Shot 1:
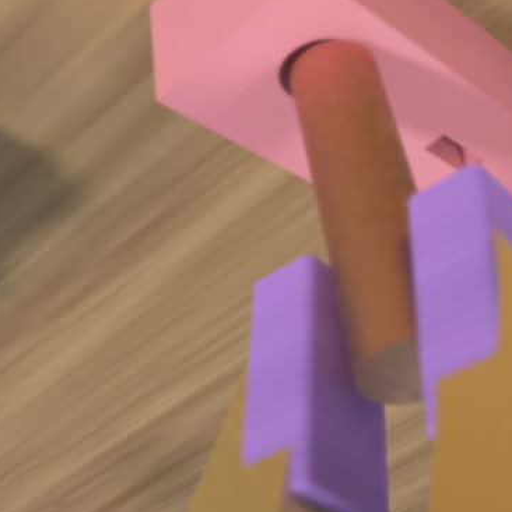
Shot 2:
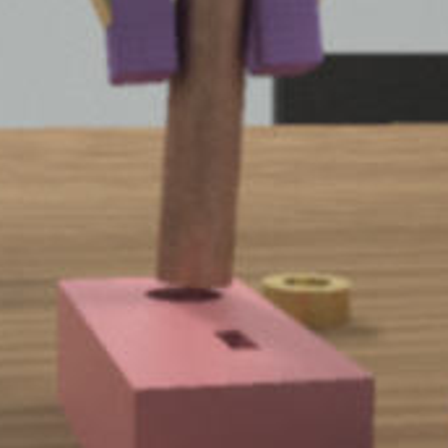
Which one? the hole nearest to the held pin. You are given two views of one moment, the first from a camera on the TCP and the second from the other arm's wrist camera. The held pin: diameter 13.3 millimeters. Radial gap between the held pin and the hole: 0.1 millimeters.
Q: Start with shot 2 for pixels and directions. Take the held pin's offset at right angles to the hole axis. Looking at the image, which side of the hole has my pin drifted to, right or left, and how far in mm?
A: Right, 1.7 mm
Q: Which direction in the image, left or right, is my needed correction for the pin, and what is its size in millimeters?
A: Left, 1.7 mm
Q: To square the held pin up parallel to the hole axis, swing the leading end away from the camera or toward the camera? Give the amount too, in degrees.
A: Away, 4°
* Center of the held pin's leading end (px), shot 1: [334, 75]
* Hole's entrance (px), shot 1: [322, 71]
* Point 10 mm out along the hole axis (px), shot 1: [333, 119]
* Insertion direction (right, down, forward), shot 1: [-0.16, -0.74, 0.66]
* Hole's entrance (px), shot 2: [183, 294]
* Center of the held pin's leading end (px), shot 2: [193, 282]
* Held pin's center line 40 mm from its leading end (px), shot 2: [209, 50]
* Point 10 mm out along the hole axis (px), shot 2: [184, 237]
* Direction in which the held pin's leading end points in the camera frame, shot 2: [-0.06, 1.00, 0.04]
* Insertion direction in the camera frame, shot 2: [-0.01, 0.99, 0.11]
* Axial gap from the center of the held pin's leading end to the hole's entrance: 2.1 mm
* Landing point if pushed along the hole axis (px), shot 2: [193, 294]
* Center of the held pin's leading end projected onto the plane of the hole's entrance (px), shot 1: [331, 66]
